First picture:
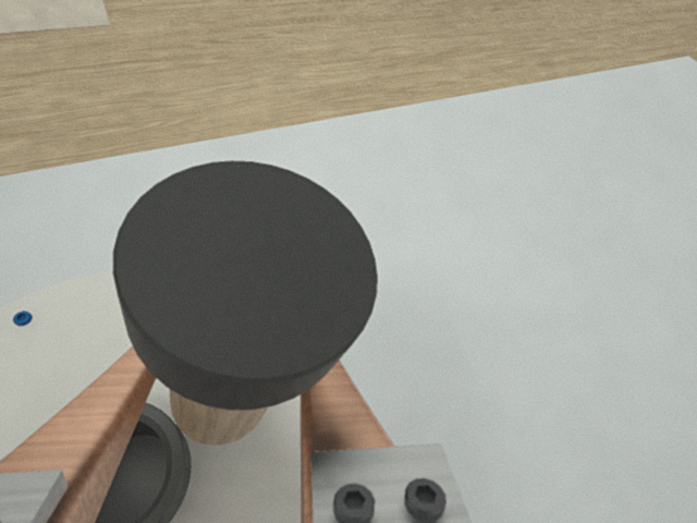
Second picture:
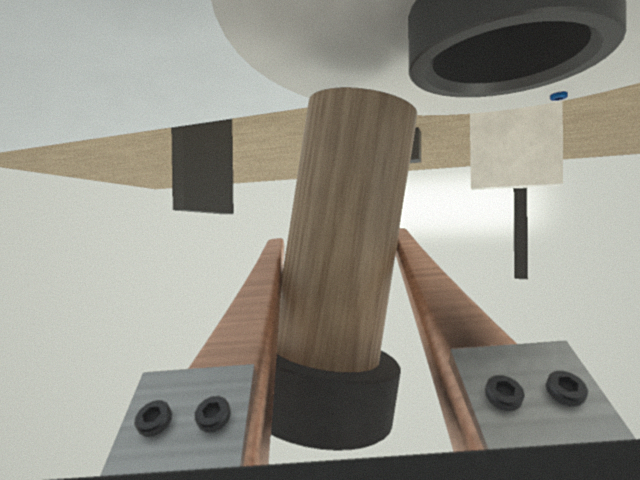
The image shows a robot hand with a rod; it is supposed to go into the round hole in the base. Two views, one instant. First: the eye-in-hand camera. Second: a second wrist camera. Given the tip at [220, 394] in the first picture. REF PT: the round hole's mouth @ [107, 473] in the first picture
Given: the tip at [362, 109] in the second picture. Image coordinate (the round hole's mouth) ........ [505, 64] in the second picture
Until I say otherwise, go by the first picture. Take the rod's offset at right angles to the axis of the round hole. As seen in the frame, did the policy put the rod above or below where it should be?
Above
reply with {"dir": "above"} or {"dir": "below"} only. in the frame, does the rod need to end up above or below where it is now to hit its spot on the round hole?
{"dir": "below"}
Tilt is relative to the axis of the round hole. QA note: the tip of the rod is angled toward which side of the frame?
Left
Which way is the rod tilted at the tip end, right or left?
Left
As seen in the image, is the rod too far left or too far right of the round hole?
Too far right
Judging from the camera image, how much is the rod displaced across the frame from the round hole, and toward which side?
23.8 mm toward the right
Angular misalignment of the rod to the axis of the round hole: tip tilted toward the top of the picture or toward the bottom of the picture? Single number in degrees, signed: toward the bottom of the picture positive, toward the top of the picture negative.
+1
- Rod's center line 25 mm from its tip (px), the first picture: [229, 364]
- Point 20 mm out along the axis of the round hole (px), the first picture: [75, 461]
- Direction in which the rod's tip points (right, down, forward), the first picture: [-0.31, 0.52, 0.79]
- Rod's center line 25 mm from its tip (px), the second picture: [345, 216]
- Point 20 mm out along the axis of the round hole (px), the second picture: [506, 172]
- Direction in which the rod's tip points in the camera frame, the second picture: [0.15, -0.99, -0.01]
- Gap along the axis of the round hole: 2.2 mm
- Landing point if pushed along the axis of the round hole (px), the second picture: [362, 99]
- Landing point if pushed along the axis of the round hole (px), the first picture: [221, 397]
